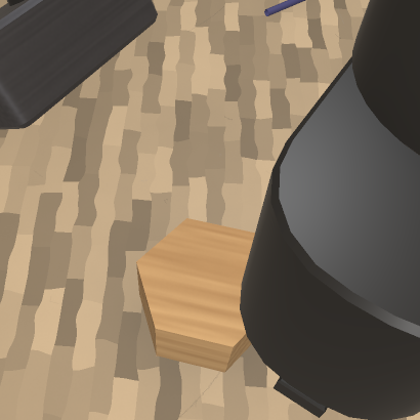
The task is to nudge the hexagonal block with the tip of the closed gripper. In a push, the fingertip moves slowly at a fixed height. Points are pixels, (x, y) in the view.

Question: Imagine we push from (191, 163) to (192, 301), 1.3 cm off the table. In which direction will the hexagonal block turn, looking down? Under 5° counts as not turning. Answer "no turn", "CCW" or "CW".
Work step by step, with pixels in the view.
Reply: In the view, it goes mostly down.
The center of mass is at (205, 294).
The push's line passes left of the center of mass.
Pushing down, left of the center of mass, turns it counterclockwise.
Answer: CCW
